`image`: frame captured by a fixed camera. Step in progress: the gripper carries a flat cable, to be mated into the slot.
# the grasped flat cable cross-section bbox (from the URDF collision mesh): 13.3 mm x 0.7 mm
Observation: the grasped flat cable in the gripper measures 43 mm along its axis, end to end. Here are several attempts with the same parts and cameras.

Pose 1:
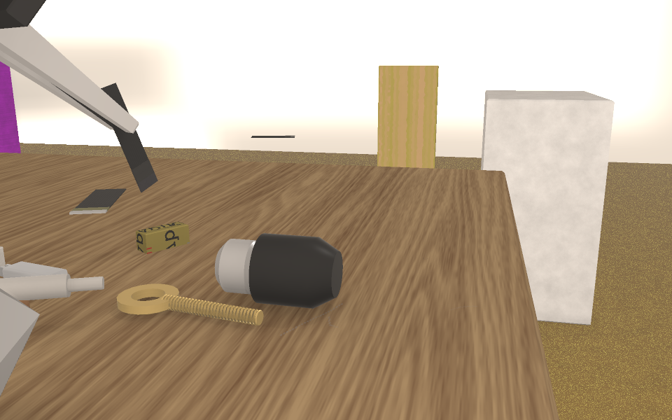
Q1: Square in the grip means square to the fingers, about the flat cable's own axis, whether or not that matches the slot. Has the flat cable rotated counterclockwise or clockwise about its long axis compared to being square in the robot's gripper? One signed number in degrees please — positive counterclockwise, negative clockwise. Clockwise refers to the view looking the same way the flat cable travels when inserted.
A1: 30
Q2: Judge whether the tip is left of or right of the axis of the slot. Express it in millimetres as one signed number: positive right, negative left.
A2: -3.9
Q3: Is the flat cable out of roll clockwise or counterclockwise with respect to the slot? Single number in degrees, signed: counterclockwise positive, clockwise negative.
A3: 29
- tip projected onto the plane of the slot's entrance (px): (152, 228)
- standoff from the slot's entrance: 18.1 mm

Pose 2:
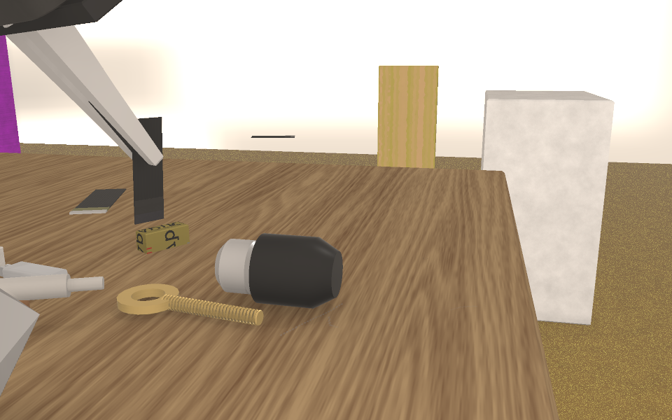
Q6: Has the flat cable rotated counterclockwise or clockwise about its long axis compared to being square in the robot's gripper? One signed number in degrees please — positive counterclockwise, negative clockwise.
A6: 0
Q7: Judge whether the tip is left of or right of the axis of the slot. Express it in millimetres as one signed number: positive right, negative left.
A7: -5.1
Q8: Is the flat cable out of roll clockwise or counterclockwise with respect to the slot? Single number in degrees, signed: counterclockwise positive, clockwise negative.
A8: 0
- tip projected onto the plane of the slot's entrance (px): (150, 230)
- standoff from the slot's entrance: 3.9 mm

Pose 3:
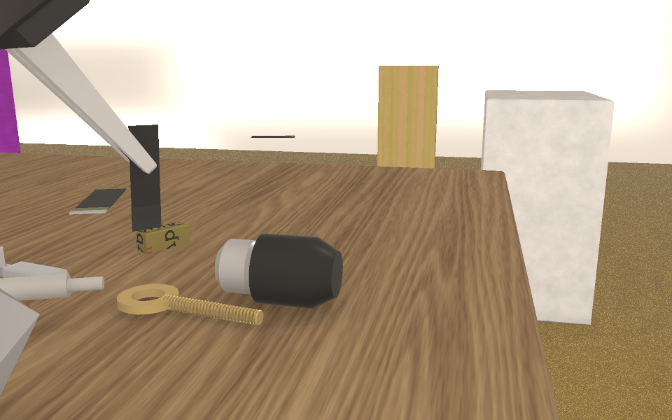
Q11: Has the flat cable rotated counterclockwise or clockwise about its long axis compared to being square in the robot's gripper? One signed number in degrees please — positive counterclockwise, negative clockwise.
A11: 11
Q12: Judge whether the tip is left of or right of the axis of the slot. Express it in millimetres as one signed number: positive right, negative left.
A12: -6.3
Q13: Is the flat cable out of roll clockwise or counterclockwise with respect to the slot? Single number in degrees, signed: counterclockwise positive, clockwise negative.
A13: 1
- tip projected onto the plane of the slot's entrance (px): (147, 229)
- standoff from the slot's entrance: 0.4 mm

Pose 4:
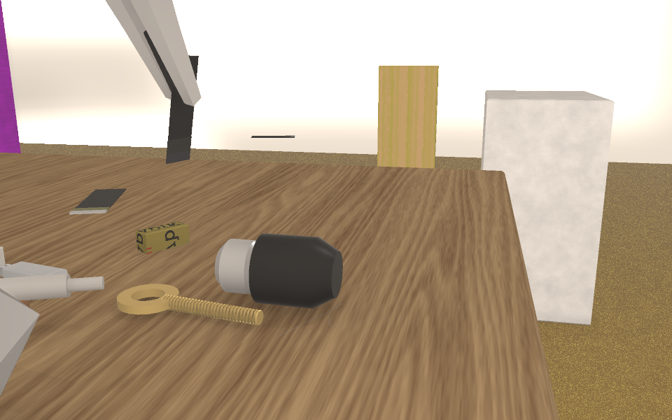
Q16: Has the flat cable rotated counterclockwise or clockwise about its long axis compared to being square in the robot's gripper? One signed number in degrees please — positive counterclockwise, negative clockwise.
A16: 0
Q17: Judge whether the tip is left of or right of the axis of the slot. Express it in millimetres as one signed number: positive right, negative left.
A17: 8.2
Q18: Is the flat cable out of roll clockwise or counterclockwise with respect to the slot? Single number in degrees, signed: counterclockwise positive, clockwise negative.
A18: 14
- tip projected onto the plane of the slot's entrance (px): (182, 227)
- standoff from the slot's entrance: 28.5 mm

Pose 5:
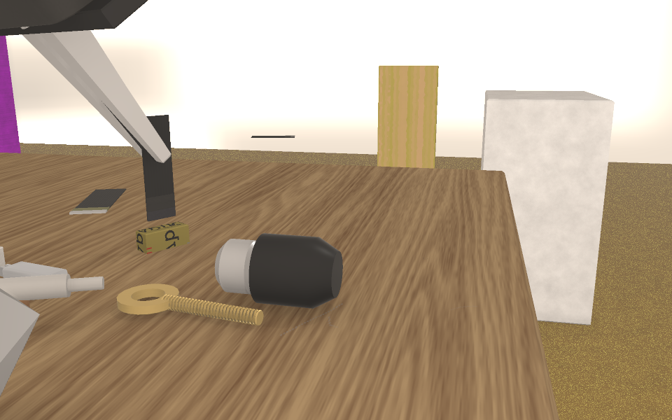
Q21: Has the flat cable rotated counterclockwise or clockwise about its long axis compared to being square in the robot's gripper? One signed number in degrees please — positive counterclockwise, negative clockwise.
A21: 0
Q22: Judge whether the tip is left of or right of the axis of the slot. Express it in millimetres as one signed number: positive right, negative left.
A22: 0.0
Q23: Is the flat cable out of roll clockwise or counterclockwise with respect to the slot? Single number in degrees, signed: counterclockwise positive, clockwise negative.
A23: 0
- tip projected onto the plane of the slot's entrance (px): (162, 227)
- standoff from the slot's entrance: 3.9 mm

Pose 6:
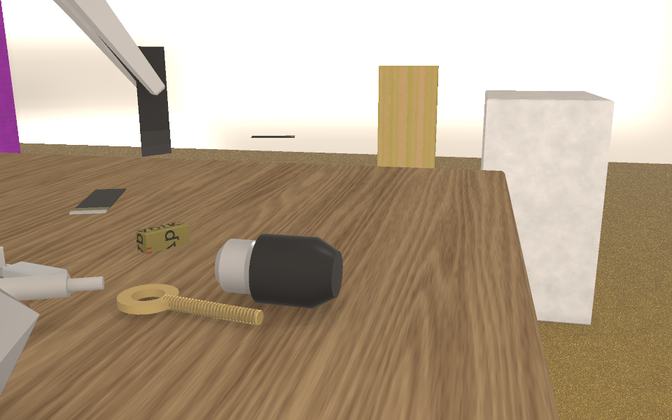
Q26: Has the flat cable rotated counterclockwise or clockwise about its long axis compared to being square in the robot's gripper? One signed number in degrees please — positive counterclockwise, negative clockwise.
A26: 9
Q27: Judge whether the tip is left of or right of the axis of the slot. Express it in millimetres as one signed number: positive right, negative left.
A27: 0.0
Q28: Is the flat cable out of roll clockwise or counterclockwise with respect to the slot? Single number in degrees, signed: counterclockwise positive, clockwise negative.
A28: 0
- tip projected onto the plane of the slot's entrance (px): (162, 227)
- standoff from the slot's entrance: 31.3 mm

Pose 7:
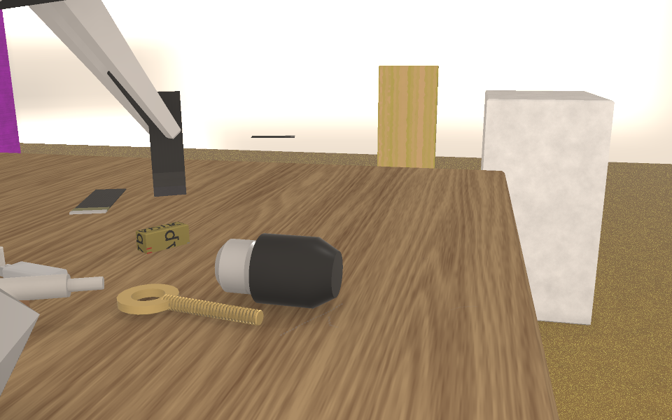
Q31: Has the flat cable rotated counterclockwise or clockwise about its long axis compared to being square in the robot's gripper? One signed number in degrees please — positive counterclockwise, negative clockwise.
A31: -26
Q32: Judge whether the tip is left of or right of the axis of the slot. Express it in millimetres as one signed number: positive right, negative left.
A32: 4.2
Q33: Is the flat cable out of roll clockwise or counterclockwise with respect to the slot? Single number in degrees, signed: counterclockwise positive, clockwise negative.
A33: -26
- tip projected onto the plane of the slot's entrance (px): (172, 226)
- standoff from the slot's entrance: 13.6 mm

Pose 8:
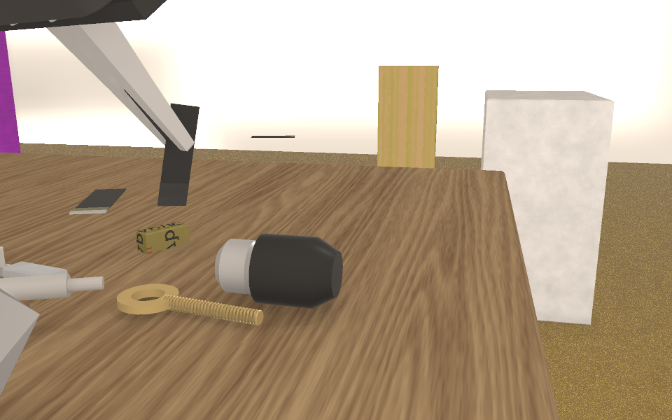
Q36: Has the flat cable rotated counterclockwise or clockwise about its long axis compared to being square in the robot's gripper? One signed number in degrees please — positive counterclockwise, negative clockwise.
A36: -3
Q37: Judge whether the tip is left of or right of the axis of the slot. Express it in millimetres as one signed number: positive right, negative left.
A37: 4.5
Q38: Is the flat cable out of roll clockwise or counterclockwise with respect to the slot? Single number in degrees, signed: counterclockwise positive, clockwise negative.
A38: -4
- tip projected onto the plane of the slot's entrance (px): (173, 224)
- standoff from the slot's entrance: 8.6 mm
